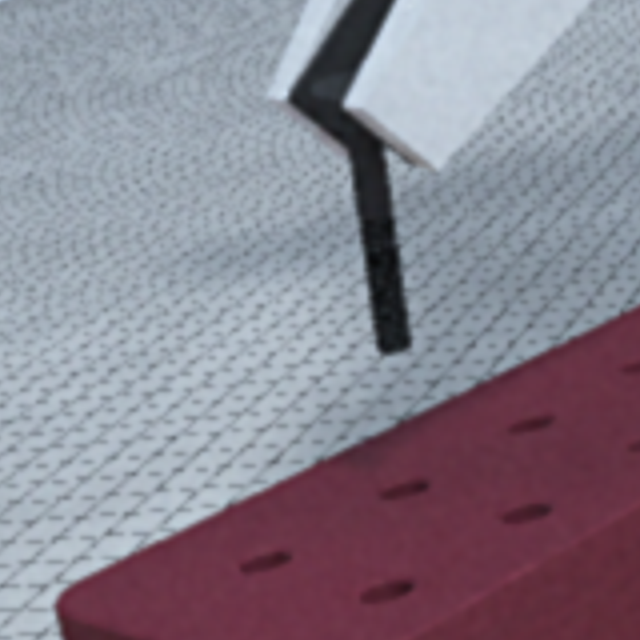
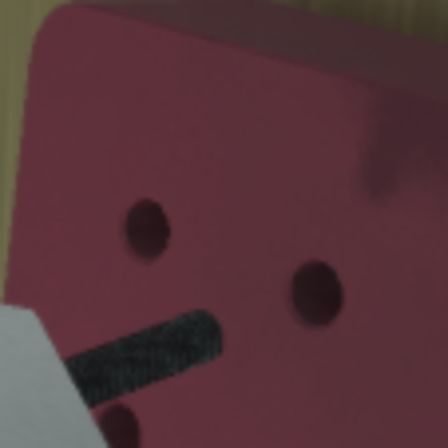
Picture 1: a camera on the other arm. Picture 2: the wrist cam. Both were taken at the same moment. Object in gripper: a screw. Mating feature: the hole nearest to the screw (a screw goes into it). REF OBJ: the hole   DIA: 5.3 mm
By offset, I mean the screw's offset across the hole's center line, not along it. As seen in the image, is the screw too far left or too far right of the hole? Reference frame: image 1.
Too far right
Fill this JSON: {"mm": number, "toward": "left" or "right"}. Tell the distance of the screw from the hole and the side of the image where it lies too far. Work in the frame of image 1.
{"mm": 2.1, "toward": "right"}
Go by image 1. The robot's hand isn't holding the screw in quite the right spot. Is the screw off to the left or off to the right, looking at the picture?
It's off to the right.
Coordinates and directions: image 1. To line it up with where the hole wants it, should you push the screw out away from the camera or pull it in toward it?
Pull in
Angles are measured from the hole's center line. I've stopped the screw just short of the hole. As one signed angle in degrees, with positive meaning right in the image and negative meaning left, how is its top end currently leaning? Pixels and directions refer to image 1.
4°
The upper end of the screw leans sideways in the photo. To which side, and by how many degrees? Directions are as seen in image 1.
Right, 4°
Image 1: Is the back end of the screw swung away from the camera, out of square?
No
